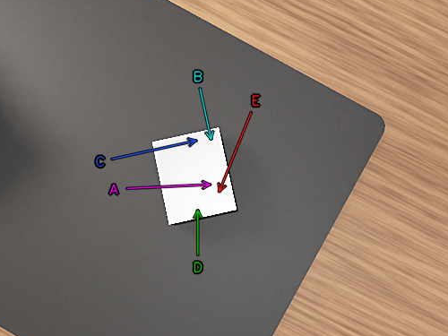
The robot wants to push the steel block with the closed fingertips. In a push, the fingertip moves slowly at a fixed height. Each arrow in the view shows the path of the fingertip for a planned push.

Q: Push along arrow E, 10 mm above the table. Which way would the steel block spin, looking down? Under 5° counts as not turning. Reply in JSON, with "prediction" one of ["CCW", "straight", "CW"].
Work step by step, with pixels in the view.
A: The push goes from [251, 112] to [219, 191].
In the view, it goes mostly down.
The center of mass is at [196, 177].
The push's line passes right of the center of mass.
Pushing down, right of the center of mass, turns it clockwise.
Answer: {"prediction": "CW"}
